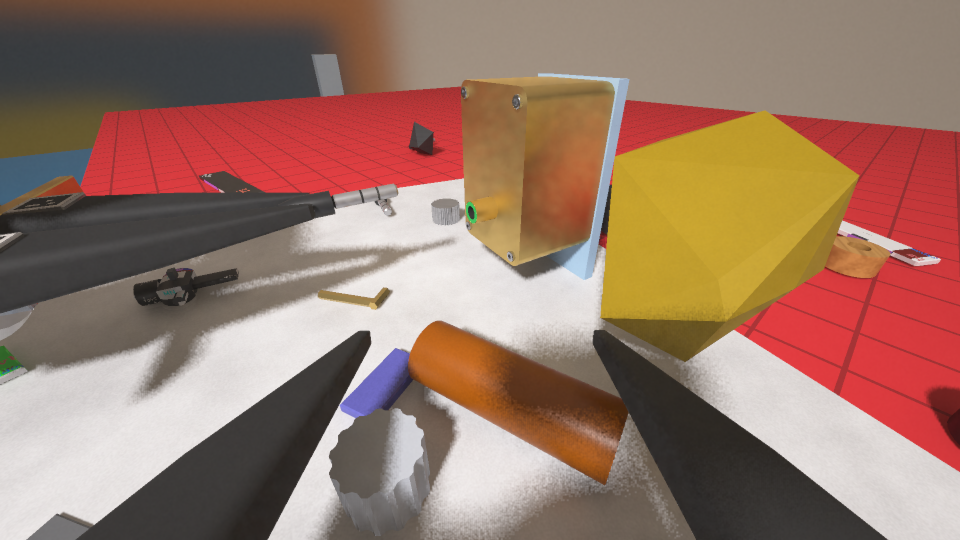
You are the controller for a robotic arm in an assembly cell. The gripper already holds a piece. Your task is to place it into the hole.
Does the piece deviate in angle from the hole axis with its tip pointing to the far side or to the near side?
Near side
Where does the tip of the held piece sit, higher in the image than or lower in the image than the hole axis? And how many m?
Higher, 0.0183 m
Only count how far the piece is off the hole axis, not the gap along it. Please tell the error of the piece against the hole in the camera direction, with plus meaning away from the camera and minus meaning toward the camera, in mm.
+15.3 mm
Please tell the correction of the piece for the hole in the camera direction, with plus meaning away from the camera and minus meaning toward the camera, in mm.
-15.3 mm
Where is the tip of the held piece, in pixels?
(396, 189)
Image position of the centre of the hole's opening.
(471, 212)
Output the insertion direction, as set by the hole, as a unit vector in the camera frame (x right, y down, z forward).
[0.85, -0.28, 0.45]
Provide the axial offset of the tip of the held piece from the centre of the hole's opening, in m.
0.0293 m
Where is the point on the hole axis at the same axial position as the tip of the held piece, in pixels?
(416, 226)
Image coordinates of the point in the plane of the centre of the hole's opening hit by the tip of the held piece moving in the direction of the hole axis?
(450, 179)
